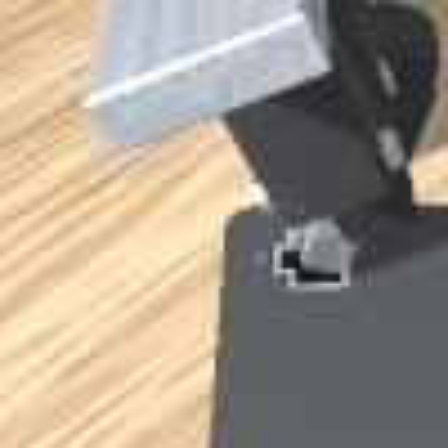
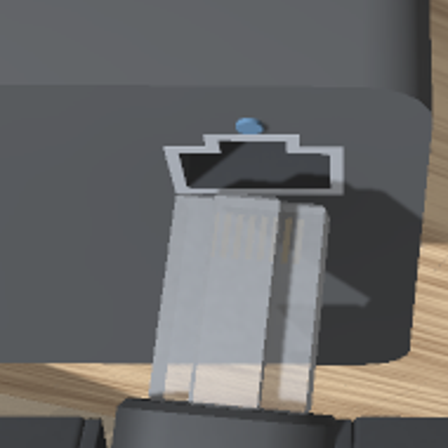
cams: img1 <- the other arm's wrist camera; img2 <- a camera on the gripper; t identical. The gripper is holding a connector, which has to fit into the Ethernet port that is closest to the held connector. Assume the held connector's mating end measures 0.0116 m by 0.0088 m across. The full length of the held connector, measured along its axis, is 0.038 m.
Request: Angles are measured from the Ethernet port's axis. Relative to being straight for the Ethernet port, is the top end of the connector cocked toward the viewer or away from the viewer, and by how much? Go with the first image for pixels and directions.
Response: Toward the viewer, 5°

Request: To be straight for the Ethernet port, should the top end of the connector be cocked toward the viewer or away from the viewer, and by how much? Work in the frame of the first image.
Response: Away from the viewer, 5°

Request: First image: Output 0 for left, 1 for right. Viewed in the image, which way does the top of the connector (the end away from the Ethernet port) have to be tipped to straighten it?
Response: 0

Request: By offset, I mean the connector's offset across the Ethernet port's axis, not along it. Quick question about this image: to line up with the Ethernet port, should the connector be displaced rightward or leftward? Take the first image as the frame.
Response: It should be displaced leftward.

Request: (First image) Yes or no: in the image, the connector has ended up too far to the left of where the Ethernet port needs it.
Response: No
